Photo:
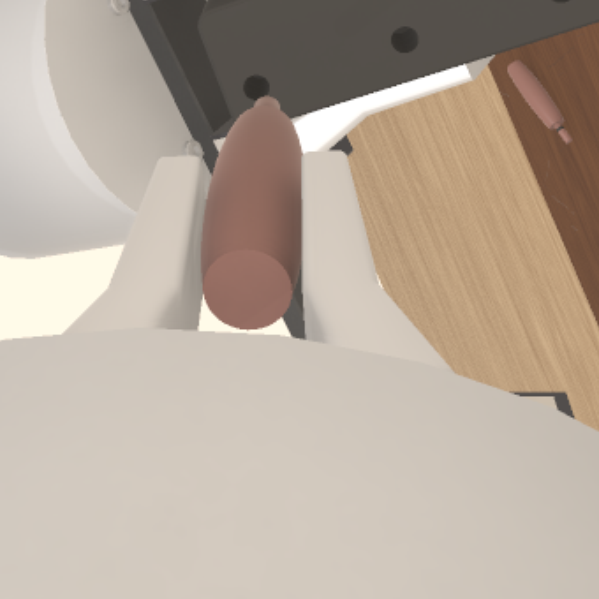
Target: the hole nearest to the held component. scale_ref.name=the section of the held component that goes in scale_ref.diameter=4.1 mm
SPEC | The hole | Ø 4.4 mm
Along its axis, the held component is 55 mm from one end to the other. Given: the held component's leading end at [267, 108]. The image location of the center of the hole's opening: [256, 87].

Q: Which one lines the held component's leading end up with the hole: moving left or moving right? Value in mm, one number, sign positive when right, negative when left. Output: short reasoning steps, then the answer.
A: Tip at [267, 108], hole at [256, 87]
Gap along the axis ≈ 9.8 mm
Pushed straight in, it lands at [269, 88]
Its miss has a component of 13.0 px right
Scale that way ≈ 6.13 px/mm
Offset = 13.0 / 6.13 = 2.1 mm
So: -2.1
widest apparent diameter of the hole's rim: 27 px
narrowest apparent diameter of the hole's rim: 25 px
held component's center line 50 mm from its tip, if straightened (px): [248, 267]
